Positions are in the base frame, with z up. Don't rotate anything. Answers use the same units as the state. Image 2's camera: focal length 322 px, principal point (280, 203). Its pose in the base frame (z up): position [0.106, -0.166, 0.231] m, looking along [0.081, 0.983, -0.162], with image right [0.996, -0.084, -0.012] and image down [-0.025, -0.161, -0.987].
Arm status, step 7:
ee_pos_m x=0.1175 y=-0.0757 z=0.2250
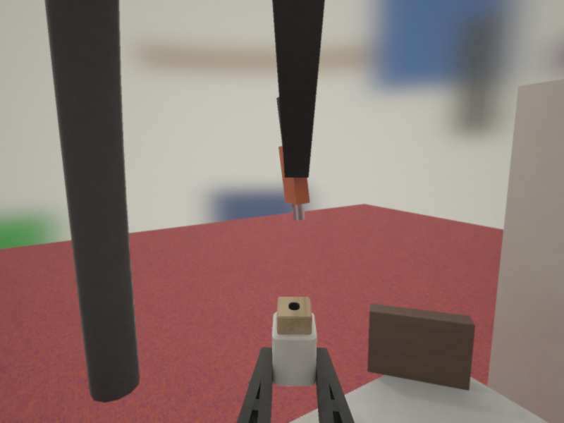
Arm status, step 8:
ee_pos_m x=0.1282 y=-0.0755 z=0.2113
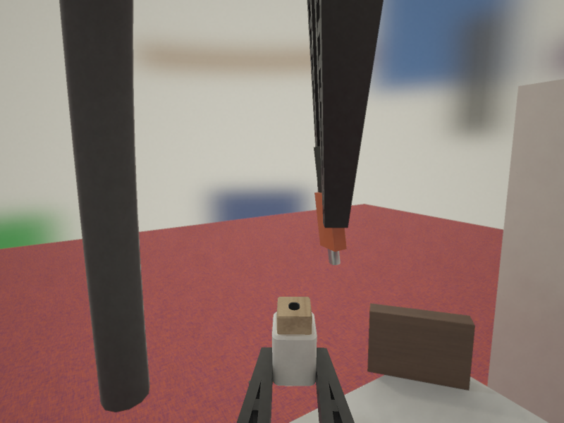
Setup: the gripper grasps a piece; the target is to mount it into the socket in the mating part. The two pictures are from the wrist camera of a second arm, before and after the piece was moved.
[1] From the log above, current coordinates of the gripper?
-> x=0.1282 y=-0.0755 z=0.2113
